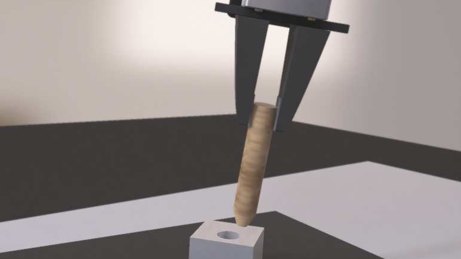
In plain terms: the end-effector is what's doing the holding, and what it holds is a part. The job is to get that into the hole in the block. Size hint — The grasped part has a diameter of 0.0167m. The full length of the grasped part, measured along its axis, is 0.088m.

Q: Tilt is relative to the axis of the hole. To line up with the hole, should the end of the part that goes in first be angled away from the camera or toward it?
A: toward
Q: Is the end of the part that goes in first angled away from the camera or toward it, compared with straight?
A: away
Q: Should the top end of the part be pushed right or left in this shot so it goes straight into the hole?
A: Left.
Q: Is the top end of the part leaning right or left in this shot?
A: Right.
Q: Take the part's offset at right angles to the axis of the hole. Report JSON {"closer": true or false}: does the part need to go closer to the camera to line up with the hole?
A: {"closer": false}
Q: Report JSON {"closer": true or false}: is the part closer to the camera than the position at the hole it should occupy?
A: {"closer": true}
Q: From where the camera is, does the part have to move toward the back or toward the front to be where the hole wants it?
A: back
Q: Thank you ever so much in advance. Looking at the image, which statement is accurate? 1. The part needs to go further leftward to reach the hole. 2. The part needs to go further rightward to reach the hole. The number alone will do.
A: 1
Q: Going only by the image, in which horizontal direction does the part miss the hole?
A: Rightward
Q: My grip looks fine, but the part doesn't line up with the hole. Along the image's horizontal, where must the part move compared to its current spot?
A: To the left of it.
